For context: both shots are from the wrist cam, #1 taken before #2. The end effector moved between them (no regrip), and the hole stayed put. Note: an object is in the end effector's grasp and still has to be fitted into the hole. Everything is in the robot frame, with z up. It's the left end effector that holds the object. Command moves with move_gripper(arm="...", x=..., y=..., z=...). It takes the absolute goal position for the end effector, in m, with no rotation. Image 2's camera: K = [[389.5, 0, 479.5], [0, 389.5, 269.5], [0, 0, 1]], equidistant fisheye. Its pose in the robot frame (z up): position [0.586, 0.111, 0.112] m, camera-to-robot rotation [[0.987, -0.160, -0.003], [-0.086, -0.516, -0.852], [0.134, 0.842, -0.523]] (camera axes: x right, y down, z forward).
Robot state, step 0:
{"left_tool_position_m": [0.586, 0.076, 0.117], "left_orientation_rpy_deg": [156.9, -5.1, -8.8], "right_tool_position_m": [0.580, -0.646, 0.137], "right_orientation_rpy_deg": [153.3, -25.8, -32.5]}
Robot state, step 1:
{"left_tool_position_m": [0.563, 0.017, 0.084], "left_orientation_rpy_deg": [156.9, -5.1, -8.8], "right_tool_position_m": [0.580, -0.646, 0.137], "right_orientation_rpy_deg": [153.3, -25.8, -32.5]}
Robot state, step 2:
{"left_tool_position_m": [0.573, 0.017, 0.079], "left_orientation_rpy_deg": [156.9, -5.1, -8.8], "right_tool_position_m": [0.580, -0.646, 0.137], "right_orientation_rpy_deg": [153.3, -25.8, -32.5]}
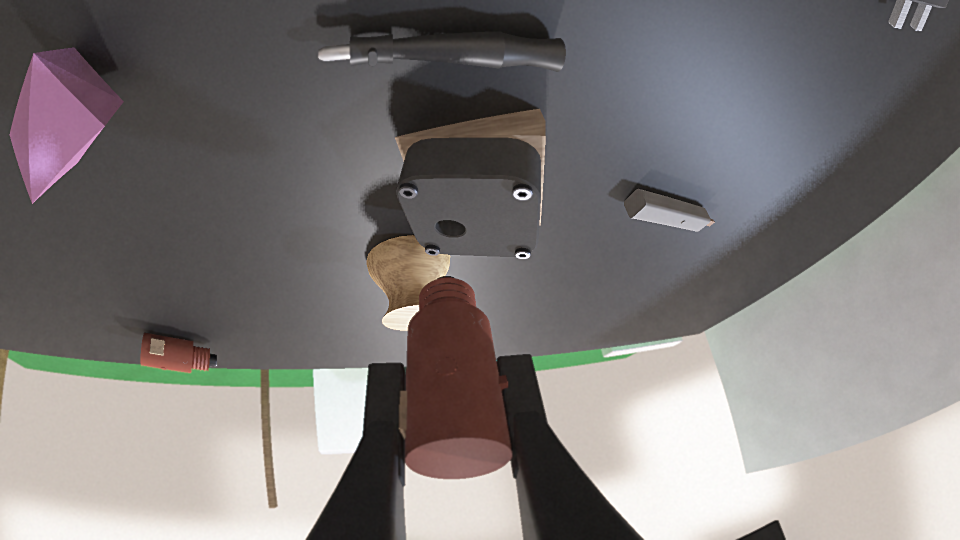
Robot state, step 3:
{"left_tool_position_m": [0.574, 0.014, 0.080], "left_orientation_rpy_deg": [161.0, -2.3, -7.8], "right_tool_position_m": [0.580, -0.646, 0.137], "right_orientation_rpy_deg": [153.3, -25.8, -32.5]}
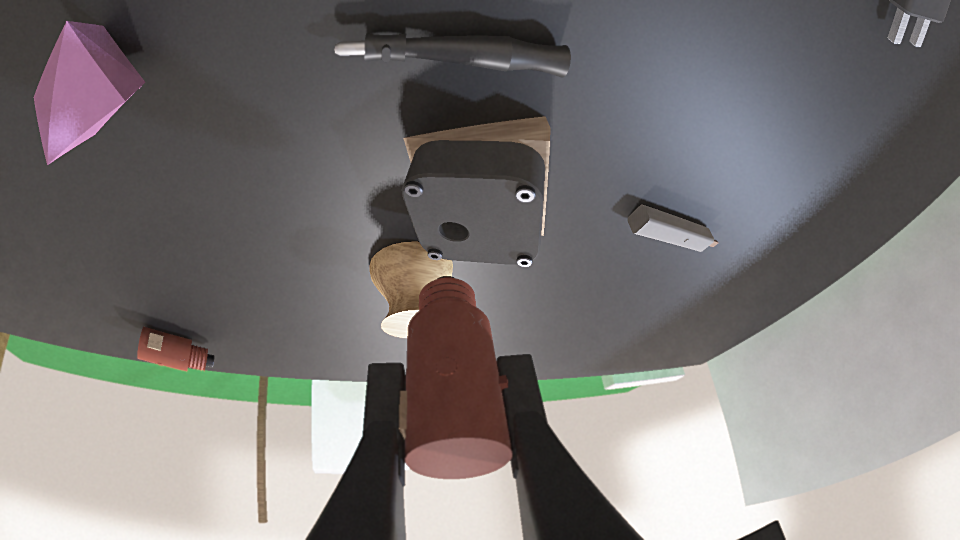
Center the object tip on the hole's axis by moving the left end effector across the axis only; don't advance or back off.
move_gripper(arm="left", x=0.572, y=0.013, z=0.079)
